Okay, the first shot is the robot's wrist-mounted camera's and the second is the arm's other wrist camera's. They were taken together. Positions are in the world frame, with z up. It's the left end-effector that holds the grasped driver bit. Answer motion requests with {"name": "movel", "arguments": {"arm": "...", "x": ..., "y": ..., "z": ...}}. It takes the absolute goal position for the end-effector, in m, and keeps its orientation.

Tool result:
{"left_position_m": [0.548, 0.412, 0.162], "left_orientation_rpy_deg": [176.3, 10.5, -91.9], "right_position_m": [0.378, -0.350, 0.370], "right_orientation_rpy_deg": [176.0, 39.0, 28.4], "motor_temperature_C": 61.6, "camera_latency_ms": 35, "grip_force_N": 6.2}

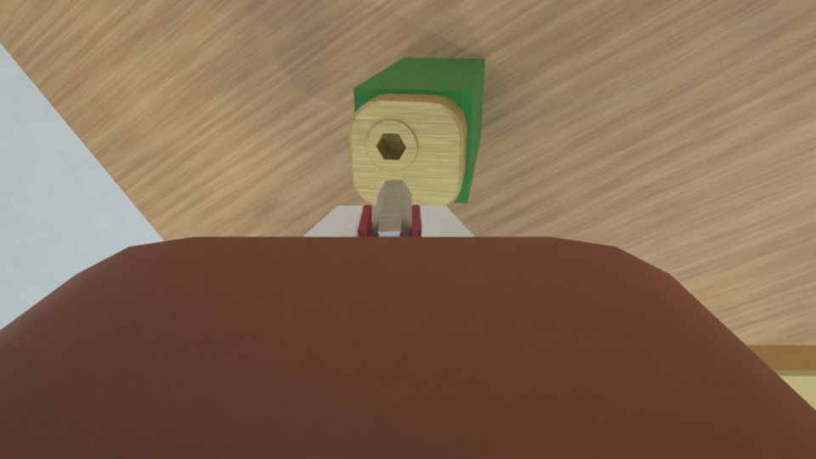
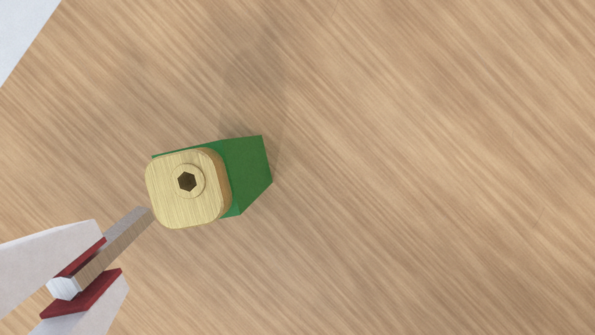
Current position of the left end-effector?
[0.548, 0.412, 0.162]
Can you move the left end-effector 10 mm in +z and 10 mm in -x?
{"name": "movel", "arguments": {"arm": "left", "x": 0.538, "y": 0.412, "z": 0.172}}
